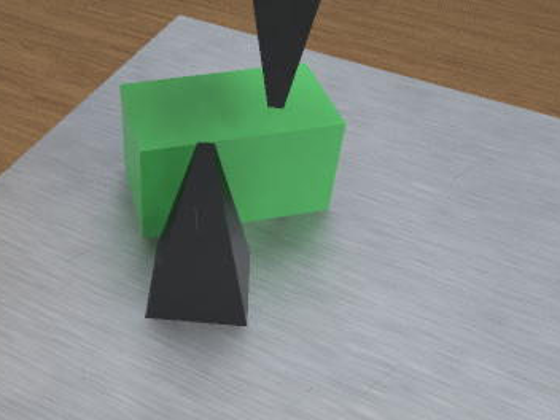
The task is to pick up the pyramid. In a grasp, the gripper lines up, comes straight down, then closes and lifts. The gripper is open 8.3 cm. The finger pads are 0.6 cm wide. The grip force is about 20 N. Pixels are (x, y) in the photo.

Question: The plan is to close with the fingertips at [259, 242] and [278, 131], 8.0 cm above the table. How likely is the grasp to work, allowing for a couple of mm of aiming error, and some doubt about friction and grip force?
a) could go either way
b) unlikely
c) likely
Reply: b
